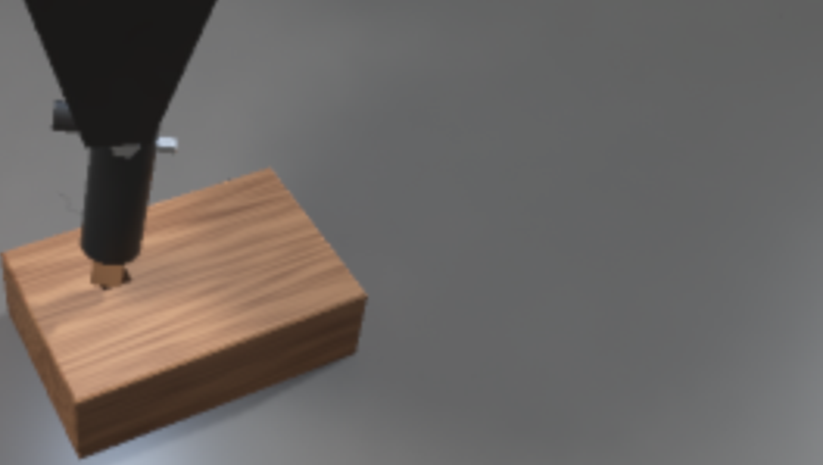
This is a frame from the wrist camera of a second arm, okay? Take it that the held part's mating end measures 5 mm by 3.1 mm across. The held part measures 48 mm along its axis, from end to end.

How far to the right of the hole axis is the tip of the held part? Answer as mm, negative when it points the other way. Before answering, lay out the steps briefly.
Bottom at [106, 279], hole at [113, 278]
Gap along the axis ≈ 2.3 mm
Pushed straight in, it lands at [106, 288]
Its miss has a component of 7.7 px left
Scale that way ≈ 6.13 px/mm
Offset = 7.7 / 6.13 = 1.3 mm
=> -1.3
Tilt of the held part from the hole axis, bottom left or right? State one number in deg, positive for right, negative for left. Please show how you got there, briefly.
Bottom at [106, 279]
20 mm back along its center line: [118, 187]
If it were straight, that would be at [102, 190]
The difference has a component of 15.6 px right
At about 6.69 px/mm, that's 15.6 / 6.69 = 2.3 mm
Its back end leans asin(2.3 / 20) = 7° that way, so its bottom points left
=> -7
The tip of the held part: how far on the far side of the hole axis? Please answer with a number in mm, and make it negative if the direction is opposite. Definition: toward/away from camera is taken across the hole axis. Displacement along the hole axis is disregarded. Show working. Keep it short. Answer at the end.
Bottom at [106, 279], hole at [113, 278]
Gap along the axis ≈ 2.3 mm
Pushed straight in, it lands at [106, 288]
Its miss has a component of 9.7 px to the near side
Scale that way ≈ 4.61 px/mm
Offset = 9.7 / 4.61 = 2.1 mm
=> -2.1
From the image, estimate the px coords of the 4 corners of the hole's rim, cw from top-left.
[94, 276], [124, 266], [133, 280], [102, 290]
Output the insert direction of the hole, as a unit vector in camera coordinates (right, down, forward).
[-0.03, 0.70, 0.71]
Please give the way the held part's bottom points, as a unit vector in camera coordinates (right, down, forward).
[-0.14, 0.73, 0.67]
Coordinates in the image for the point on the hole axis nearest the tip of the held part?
[113, 269]
